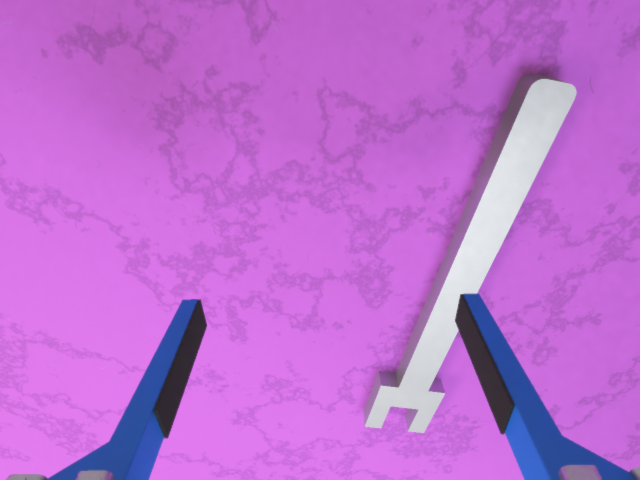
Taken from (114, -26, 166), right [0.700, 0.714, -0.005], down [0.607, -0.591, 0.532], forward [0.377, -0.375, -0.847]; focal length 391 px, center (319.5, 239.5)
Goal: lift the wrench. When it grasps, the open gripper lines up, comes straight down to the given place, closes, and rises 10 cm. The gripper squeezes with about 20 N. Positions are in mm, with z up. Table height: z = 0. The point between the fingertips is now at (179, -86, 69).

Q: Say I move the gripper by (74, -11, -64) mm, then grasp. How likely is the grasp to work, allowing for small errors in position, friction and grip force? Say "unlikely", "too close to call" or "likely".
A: likely

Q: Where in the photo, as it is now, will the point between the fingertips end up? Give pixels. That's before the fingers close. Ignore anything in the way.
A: (406, 313)

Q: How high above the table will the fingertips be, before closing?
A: 5 mm
